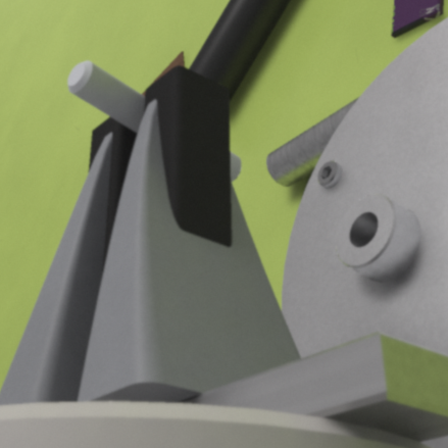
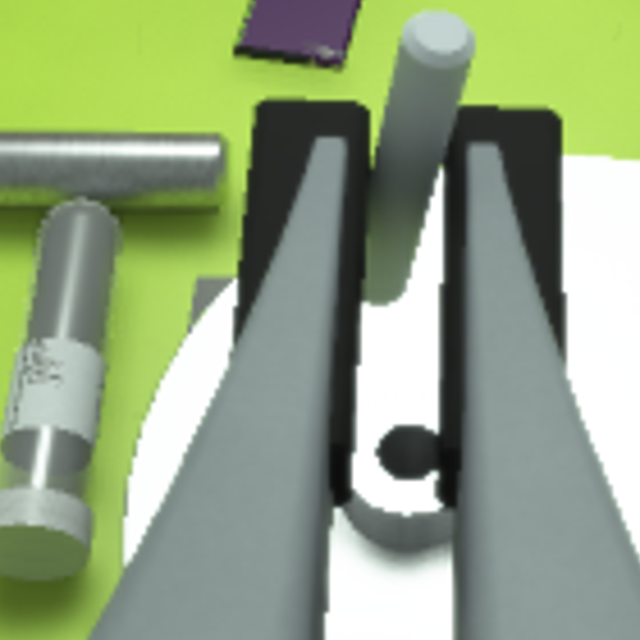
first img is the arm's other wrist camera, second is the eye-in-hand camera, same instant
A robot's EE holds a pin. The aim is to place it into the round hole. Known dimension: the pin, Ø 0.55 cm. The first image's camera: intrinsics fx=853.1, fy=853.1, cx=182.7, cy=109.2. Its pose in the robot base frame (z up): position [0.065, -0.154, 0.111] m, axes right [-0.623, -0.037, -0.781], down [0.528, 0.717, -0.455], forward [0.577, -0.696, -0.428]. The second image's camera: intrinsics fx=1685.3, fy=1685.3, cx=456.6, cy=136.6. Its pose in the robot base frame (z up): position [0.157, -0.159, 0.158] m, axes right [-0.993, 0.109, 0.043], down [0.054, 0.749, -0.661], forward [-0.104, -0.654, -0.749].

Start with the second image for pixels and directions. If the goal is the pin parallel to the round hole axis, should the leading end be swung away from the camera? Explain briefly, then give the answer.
If it were straight, the pin would be seen about 36° from end-on
It's seen about 33° from end-on
Its back end leans 36 - 33 = 3° toward the camera, so its leading end points away from the camera
=> No
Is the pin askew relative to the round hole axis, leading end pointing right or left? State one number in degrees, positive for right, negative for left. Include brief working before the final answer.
Leading end at [376, 285]
30 mm back along its center line: [430, 73]
If it were straight, that would be at [378, 49]
The difference has a component of 52.1 px right
At about 13.27 px/mm, that's 52.1 / 13.27 = 3.9 mm
Its back end leans asin(3.9 / 30) = 7° that way, so its leading end points left
=> -7
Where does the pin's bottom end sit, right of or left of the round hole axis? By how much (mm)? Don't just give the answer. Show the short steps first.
Leading end at [376, 285], round hole at [409, 451]
Gap along the axis ≈ 28.5 mm
Pushed straight in, it lands at [374, 452]
Its miss has a component of 35.4 px left
Scale that way ≈ 9.83 px/mm
Offset = 35.4 / 9.83 = 3.6 mm
=> Left, 3.6 mm
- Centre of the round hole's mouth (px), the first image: [363, 229]
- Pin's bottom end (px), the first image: [232, 171]
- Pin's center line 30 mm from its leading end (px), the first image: [100, 89]
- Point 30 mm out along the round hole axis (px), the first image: [240, 158]
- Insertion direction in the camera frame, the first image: [0.78, 0.45, 0.43]
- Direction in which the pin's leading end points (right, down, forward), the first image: [0.70, 0.46, 0.55]
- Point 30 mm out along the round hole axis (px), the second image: [416, 275]
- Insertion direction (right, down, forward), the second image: [-0.04, 0.66, 0.75]
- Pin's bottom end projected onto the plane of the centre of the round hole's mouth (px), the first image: [349, 237]
